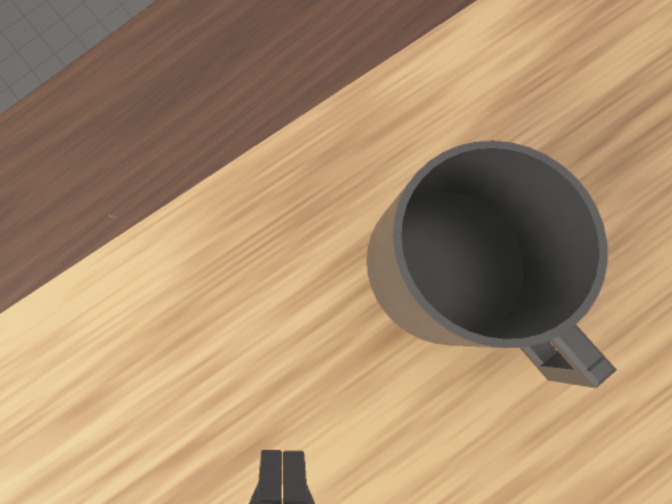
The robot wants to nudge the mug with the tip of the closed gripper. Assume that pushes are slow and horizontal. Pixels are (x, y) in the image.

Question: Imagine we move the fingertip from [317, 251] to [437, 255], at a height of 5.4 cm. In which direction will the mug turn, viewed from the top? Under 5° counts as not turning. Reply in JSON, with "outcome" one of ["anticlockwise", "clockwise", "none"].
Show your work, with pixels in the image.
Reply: In the image, it goes mostly right.
The center of mass is at [472, 264]. Projected to the push's height, it's at [488, 258].
The push's line passes through the center of mass.
Pushing right, through the center of mass, slides it with almost no turn.
Answer: {"outcome": "none"}
